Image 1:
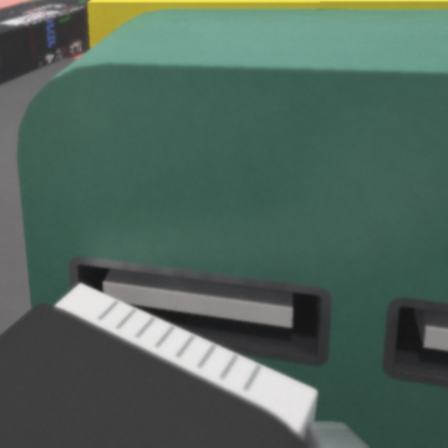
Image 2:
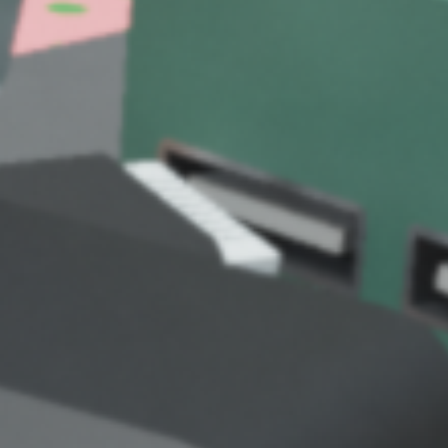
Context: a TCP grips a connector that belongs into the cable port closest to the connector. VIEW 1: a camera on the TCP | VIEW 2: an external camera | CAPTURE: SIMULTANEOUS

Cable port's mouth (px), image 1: [192, 308]
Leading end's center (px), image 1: [184, 358]
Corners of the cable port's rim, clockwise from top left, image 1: [77, 263], [321, 295], [318, 358], [81, 320]
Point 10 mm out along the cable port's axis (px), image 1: [177, 370]
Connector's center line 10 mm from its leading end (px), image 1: [134, 424]
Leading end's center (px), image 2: [214, 241]
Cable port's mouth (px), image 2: [258, 216]
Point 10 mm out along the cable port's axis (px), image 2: [192, 234]
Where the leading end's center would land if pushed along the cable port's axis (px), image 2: [257, 229]
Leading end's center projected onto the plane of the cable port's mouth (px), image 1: [193, 319]
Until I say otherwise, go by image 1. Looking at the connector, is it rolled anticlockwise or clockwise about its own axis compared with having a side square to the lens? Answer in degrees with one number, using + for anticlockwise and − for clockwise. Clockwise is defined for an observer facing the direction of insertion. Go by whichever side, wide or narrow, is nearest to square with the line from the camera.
+25
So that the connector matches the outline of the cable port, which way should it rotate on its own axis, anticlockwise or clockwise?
Anticlockwise
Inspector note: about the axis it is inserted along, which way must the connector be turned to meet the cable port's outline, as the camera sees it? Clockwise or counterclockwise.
counterclockwise
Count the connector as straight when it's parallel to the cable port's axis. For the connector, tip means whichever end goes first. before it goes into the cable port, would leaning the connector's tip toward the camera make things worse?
yes
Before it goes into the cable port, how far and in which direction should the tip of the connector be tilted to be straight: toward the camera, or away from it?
5° away from the camera
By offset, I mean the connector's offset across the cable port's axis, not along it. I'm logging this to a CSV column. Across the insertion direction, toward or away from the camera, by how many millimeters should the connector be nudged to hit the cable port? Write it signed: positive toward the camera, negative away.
1.4
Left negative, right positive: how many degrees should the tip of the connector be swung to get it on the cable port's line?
-18°
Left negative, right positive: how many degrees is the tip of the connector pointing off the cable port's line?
18°
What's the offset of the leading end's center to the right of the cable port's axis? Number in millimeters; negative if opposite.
+0.3
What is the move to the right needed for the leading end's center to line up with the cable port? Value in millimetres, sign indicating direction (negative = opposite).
-0.3
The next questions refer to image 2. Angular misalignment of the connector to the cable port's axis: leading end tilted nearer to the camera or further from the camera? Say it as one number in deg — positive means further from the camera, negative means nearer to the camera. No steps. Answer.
-17
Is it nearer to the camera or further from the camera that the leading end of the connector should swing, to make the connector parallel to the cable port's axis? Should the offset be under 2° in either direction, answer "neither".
Further
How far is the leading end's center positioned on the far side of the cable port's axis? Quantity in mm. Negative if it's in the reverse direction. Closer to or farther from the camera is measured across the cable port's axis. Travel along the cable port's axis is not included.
+0.6
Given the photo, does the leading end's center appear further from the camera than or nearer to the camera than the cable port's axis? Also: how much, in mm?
0.6 mm further
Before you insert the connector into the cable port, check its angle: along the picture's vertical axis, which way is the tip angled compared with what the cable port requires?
Down
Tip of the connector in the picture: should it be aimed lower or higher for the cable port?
higher
